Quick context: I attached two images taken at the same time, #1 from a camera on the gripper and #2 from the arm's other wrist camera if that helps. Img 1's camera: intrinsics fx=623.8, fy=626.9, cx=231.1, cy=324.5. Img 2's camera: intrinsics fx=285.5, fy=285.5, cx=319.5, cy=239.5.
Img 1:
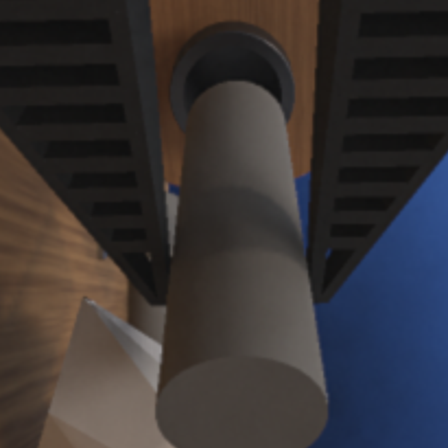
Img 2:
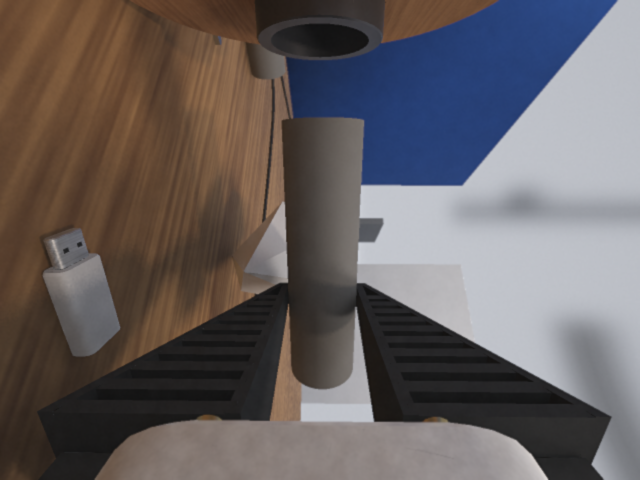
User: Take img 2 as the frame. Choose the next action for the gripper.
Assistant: It's lined up and straight, so slide it straight in.
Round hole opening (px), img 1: (232, 98)
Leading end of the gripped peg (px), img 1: (235, 130)
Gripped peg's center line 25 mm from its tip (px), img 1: (236, 175)
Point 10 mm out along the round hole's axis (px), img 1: (232, 111)
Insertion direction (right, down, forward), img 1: [0.00, -0.68, 0.74]
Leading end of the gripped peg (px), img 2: (322, 121)
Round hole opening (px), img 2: (319, 43)
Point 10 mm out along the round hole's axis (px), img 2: (319, 78)
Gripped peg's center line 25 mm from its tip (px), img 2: (322, 194)
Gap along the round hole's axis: 22.9 mm
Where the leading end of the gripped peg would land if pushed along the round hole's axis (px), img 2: (322, 42)
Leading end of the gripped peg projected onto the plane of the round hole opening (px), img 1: (235, 97)
